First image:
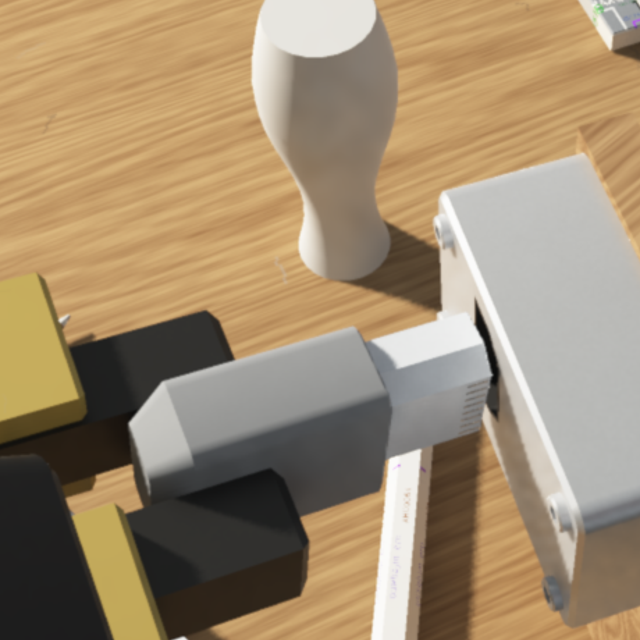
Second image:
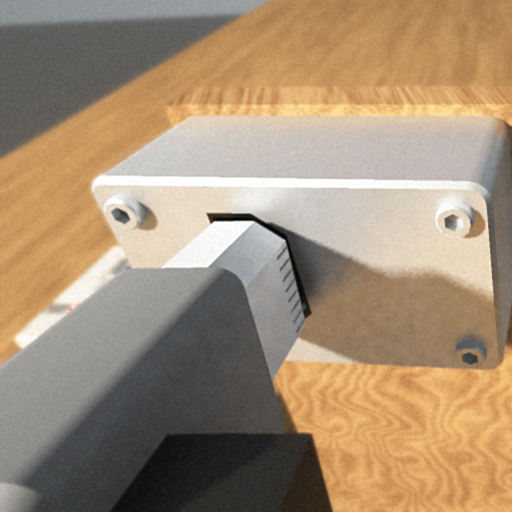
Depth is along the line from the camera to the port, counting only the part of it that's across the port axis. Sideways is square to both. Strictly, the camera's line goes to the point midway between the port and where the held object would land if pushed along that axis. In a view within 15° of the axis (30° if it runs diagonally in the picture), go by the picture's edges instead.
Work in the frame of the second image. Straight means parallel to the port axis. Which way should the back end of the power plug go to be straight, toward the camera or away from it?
Away from the camera, by 8.4°.

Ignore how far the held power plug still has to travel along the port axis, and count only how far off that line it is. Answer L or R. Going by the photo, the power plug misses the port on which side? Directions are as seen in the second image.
R

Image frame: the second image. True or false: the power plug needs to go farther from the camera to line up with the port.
True

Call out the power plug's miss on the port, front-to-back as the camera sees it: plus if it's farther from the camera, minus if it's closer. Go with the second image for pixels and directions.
-1.5 mm

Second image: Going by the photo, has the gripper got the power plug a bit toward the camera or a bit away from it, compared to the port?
A bit toward the camera, 1.5 mm.
